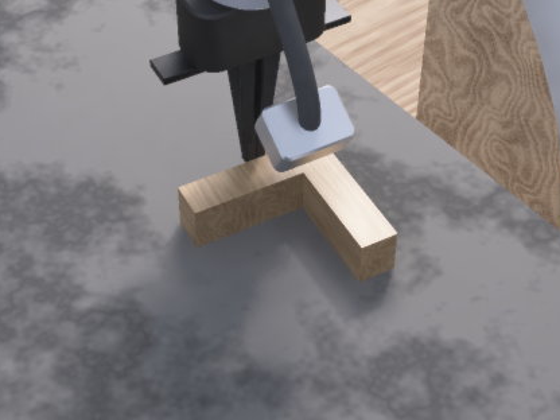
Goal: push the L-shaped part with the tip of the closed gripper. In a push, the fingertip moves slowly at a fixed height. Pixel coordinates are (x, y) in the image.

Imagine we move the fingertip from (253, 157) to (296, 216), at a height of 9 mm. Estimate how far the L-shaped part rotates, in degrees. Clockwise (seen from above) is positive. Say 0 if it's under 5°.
0
